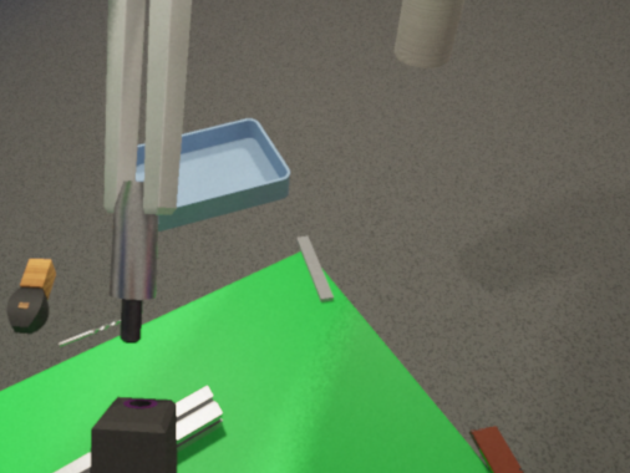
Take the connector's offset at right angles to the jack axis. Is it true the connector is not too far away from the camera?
Yes
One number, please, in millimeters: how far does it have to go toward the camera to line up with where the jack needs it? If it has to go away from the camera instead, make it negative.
-2 mm
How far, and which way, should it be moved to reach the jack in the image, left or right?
3 mm right
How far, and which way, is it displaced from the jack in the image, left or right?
3 mm left
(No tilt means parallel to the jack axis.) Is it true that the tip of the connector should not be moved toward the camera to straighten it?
No
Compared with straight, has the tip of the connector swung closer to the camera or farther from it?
farther
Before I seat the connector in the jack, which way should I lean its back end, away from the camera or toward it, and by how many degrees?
Away from the camera, by 3 degrees.
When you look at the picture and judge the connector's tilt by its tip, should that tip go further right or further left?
The tip should go further right.
